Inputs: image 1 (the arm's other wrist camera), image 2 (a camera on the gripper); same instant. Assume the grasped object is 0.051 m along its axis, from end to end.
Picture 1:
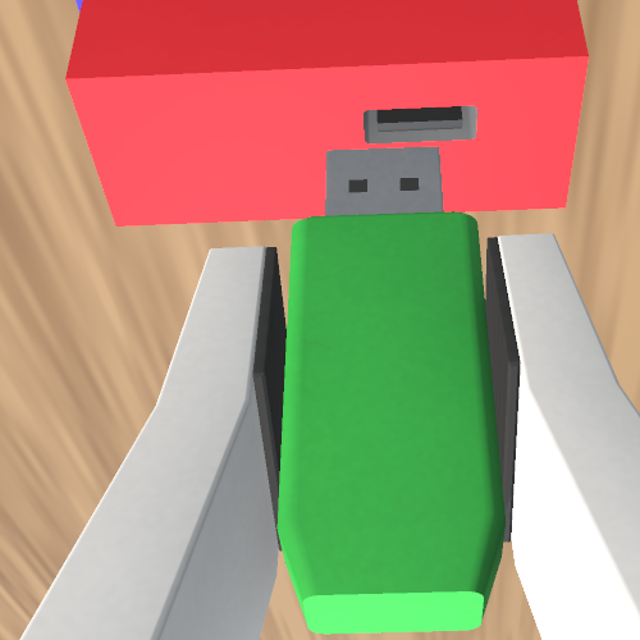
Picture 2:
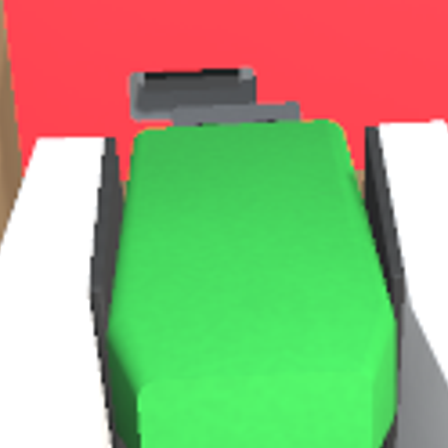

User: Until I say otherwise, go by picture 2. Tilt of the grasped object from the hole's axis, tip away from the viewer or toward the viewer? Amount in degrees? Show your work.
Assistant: If it were straight, the grasped object would be seen about 20° from end-on
It's seen about 21° from end-on
Its tail end leans 21 - 20 = 1° away from the viewer, so its tip points toward the viewer
Final answer: 1° toward

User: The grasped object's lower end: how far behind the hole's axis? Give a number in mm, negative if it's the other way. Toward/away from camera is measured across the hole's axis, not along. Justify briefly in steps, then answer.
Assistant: Picture 2: tip at (236, 125), hole at (192, 94)
Picture 1: tip at (383, 161), hole at (420, 125)
Let g be the gap along the axis, d the offset away from picture 2's camera, and s the offset to the right in picture 2
s ≈ 4.3 mm
In picture 2 it looks 2.7 mm out along the axis: 0.32 g + 0.95 d - 0.05 s = 2.7
In picture 1 it looks 3.6 mm out along the axis: 0.69 g - 0.72 d - 0.08 s = 3.6
Solving: g = 6.6 mm, d = 0.8 mm
Final answer: +0.8

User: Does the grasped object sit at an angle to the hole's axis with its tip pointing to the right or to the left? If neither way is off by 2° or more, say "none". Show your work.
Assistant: Tip at (236, 125)
50 mm back along its center line: (256, 424)
If it were straight, that would be at (247, 409)
The difference has a component of 9.3 px to the right
At about 16.6 px/mm, that's 9.3 / 16.6 = 0.6 mm
Its tail end leans asin(0.6 / 50) = 1° that way, so its tip points to the left
Final answer: none
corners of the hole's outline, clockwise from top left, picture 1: (362, 110), (477, 105), (476, 139), (364, 144)
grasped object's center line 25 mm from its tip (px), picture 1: (387, 350)
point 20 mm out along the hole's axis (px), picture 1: (429, 263)
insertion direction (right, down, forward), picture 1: [-0.02, -0.80, 0.60]
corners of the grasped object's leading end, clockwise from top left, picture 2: (172, 106), (298, 100), (300, 144), (175, 150)
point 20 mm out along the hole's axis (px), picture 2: (188, 169)
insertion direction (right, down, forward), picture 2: [-0.01, -0.40, 0.92]
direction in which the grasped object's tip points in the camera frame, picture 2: [-0.02, -0.42, 0.91]
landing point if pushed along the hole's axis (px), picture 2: (235, 103)
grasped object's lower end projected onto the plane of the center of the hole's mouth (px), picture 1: (381, 119)
